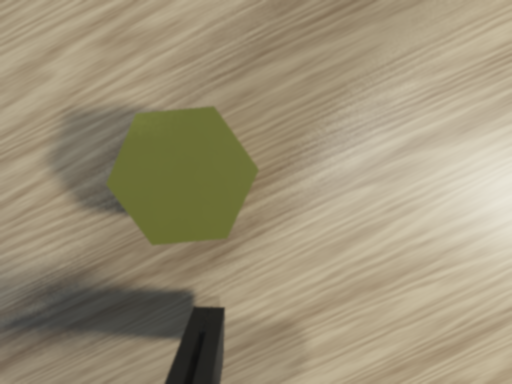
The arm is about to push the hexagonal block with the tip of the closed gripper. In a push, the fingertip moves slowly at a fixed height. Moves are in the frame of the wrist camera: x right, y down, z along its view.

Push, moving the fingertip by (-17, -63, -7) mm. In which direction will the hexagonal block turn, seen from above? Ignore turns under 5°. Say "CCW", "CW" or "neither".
CW
